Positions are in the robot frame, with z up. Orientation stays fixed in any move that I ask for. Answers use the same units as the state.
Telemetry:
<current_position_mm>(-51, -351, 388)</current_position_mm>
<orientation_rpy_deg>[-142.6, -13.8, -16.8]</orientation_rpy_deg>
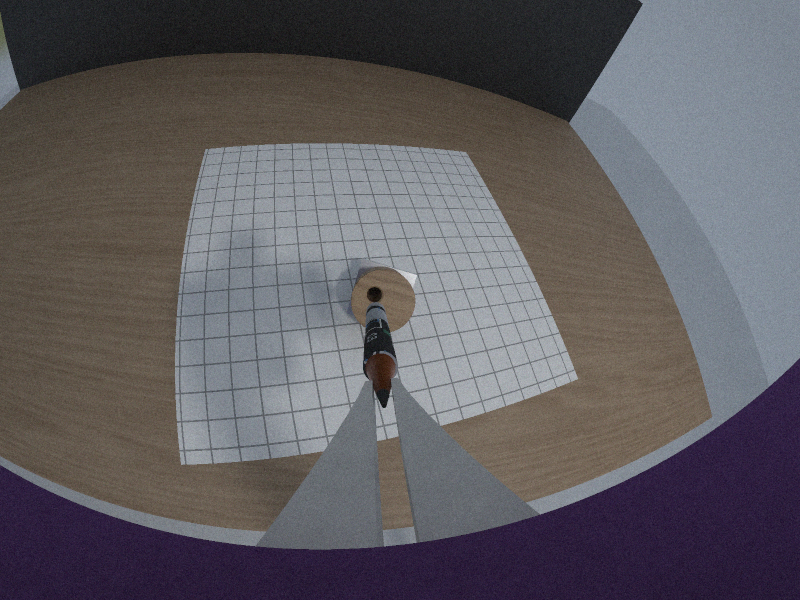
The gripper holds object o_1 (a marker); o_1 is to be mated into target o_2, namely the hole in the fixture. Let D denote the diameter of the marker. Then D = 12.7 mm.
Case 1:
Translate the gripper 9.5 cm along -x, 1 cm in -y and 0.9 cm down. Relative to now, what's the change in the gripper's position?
(-95, -10, -9)
